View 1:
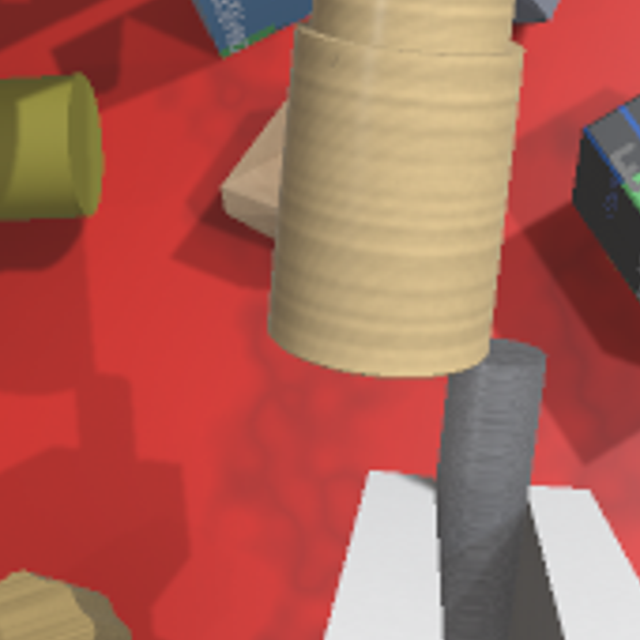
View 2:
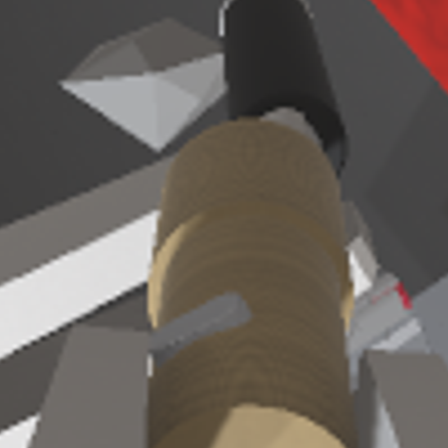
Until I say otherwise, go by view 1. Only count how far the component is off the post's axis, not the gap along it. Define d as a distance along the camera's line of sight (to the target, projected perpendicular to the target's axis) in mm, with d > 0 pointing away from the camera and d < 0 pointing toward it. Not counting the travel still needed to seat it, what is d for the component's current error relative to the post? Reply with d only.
-2

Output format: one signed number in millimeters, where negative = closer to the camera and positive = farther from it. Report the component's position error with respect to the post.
-2

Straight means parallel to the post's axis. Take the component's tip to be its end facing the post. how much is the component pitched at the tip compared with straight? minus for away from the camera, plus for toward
-2°

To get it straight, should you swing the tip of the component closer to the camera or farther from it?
closer

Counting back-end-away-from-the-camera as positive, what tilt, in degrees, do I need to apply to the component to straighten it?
2 degrees

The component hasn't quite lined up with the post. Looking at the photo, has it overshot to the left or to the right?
It has overshot to the left.

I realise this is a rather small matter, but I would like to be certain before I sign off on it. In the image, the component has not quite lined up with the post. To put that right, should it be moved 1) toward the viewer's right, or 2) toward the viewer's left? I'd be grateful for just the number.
1

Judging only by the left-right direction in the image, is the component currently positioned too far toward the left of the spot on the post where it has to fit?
Yes
